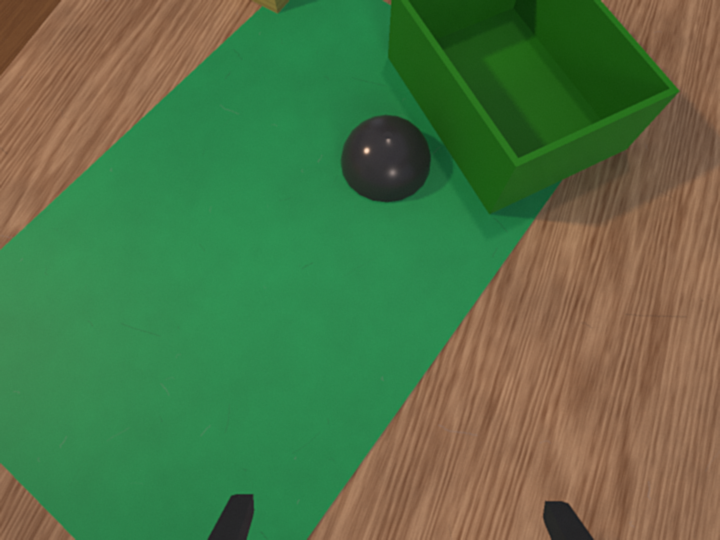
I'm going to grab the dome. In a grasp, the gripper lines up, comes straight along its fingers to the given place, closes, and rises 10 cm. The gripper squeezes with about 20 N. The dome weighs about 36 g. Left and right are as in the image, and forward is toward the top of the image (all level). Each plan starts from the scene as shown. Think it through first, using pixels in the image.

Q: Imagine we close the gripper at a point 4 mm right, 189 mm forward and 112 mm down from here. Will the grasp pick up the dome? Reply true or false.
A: Open fingertips: (320, 150) and (451, 152)
Their height above the table: 24 mm
Way in: clear.
The fingers overlap it by 7 mm from their tips.
They meet a corner or a slope.
That's too steep for friction to hold.
Answer: false

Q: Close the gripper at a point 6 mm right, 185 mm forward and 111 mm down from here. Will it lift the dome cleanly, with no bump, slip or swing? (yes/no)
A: Open fingertips: (322, 155) and (454, 157)
Their height above the table: 25 mm
Way in: clear.
The fingers overlap it by 4 mm from their tips.
They meet a corner or a slope.
That's too steep for friction to hold.
Answer: no
